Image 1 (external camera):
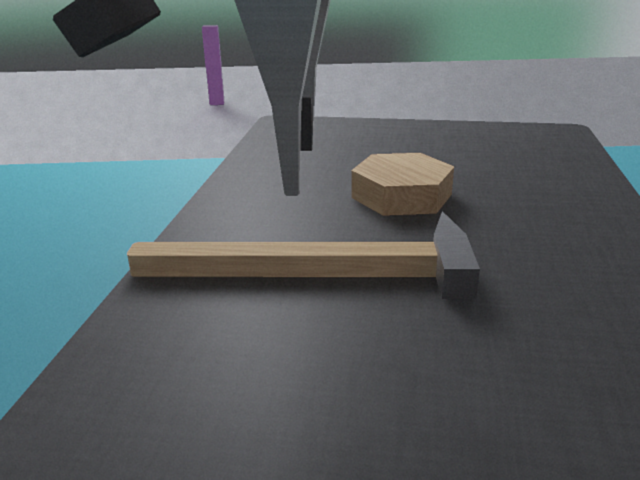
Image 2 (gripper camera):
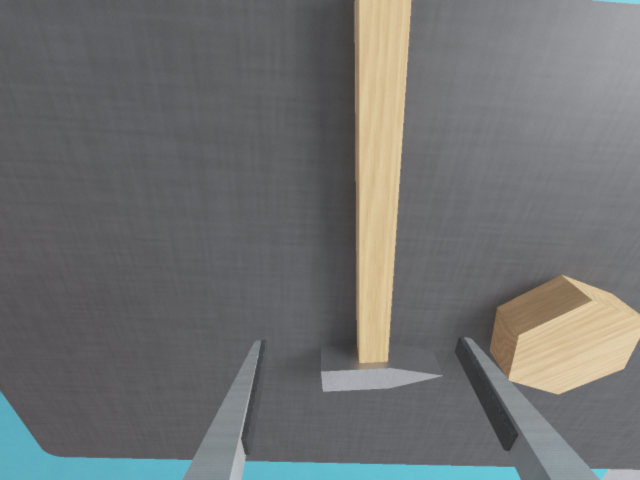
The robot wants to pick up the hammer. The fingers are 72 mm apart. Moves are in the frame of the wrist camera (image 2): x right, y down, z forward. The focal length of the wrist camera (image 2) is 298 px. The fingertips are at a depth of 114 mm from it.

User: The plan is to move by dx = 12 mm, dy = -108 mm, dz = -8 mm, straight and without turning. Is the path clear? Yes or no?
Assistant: Yes

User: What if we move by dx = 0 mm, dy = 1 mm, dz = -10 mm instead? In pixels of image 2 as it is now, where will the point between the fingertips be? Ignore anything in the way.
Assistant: [366, 359]

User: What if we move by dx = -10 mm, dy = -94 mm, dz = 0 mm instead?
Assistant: [336, 99]

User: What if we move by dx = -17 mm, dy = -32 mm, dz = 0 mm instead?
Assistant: [316, 261]

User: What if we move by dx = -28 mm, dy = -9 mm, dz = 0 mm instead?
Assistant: [289, 321]

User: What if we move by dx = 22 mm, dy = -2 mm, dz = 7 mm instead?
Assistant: [414, 334]

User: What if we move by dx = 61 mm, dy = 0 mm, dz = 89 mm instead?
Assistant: [434, 299]
